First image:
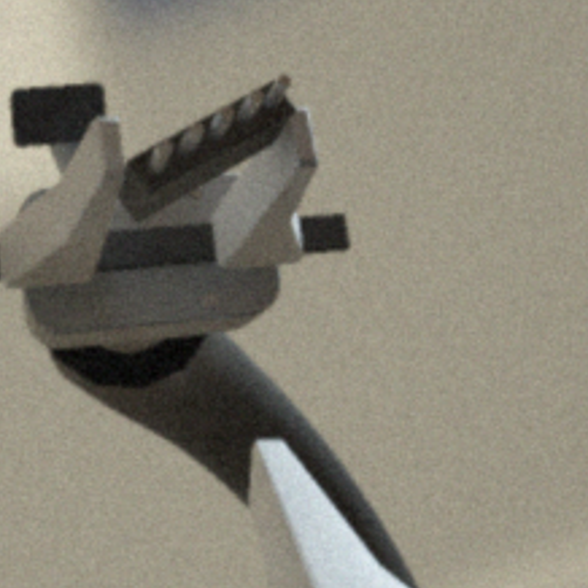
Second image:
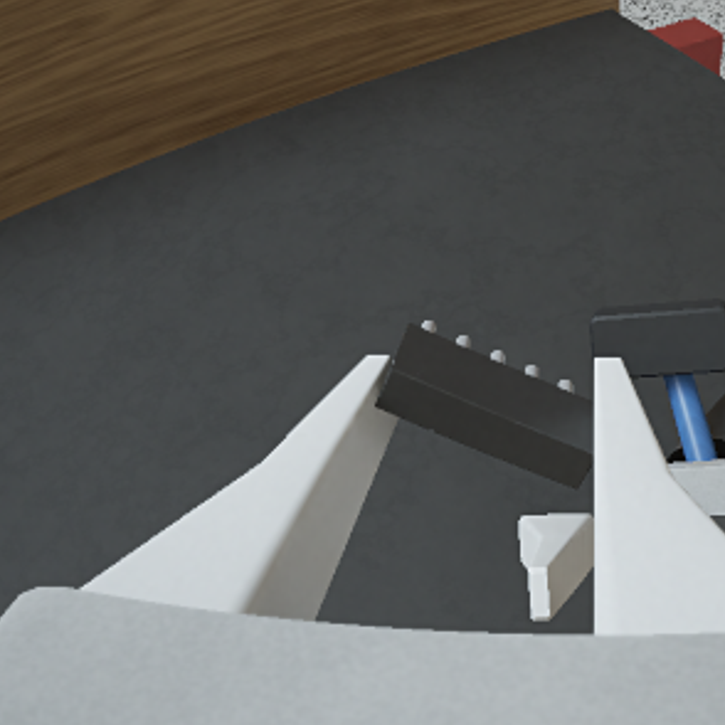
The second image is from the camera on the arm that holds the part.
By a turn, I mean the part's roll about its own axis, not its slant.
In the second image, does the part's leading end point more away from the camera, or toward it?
Away
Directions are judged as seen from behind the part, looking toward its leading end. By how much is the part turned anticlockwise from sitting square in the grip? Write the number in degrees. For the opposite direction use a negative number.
-27
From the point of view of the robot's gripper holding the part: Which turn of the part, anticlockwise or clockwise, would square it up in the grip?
Anticlockwise
